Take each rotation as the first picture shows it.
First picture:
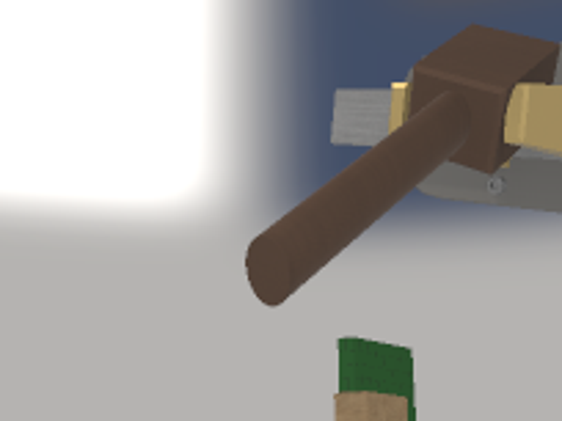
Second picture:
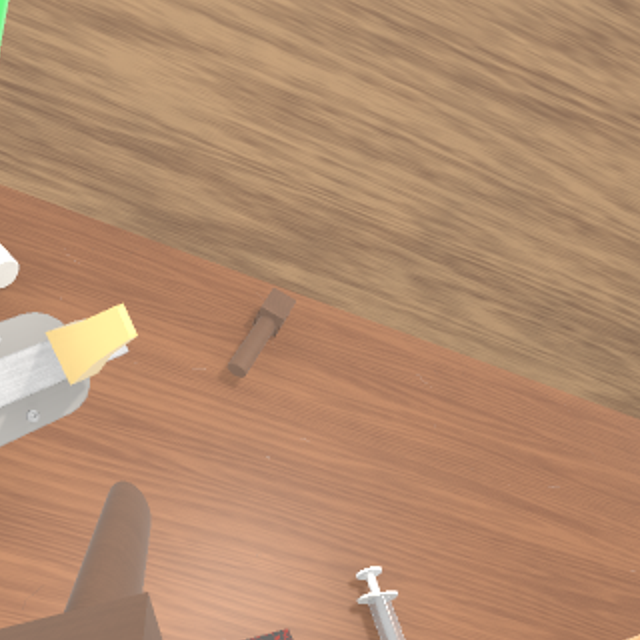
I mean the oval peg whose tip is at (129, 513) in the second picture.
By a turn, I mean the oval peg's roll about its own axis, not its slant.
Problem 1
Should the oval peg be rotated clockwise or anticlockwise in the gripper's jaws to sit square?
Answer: anticlockwise
